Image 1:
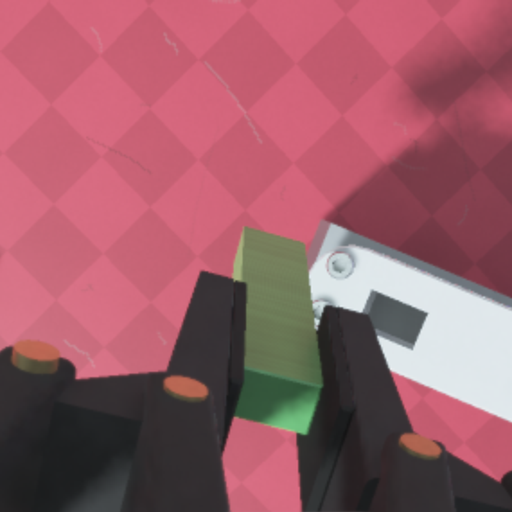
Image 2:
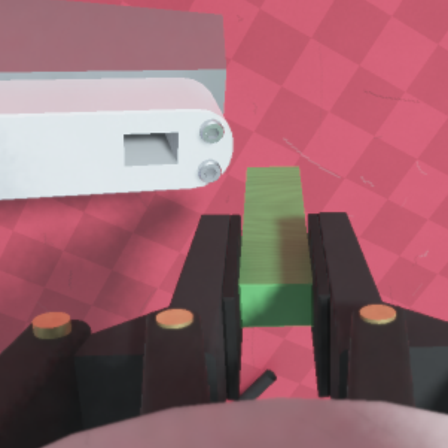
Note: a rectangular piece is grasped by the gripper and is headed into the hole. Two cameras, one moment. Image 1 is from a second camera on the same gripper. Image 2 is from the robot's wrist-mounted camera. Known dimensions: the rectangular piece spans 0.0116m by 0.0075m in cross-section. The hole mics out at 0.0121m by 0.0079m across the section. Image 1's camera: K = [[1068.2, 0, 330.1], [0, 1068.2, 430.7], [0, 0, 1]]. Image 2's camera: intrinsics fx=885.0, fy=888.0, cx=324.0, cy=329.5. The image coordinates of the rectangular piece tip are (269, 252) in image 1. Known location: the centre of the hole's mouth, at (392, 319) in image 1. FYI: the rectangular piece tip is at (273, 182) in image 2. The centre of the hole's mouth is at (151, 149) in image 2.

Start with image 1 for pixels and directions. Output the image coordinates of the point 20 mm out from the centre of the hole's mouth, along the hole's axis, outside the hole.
(383, 323)

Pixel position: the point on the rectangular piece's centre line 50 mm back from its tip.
(271, 355)

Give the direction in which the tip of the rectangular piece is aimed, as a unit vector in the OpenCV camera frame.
[-0.06, -0.45, 0.89]

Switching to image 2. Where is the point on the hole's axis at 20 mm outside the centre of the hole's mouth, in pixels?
(169, 196)

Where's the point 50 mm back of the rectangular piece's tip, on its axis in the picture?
(275, 268)

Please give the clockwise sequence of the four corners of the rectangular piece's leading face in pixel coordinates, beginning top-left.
(246, 166), (299, 166), (299, 198), (248, 199)

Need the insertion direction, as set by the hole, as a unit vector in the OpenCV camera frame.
[-0.33, -0.63, 0.70]

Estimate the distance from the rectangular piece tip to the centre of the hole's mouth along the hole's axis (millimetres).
11.5 mm

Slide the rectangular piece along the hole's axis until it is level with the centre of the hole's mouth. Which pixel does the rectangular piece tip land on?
(259, 157)

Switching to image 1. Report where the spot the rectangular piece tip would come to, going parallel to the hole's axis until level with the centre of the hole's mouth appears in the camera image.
(280, 254)

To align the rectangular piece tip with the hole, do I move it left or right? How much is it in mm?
right, 22.1 mm

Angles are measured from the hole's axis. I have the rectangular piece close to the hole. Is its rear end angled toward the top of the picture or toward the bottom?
Bottom

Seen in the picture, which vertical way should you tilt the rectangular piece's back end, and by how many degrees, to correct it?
Up, 19°

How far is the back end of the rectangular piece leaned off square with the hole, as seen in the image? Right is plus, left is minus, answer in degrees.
11°

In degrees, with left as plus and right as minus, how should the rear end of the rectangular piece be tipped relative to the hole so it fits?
+11°

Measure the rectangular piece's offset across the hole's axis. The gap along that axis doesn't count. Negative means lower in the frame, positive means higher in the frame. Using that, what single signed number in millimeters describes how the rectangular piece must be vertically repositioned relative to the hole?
-12.7 mm

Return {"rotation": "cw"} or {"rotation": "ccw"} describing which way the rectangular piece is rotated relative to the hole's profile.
{"rotation": "ccw"}

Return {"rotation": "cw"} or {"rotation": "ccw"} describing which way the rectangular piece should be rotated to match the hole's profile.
{"rotation": "cw"}

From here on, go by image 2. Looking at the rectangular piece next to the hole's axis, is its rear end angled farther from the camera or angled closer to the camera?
closer

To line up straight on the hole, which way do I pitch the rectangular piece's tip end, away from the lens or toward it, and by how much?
Toward the lens, 19°

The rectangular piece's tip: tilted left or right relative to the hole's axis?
right

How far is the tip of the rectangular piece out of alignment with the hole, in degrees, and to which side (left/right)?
10 degrees, right
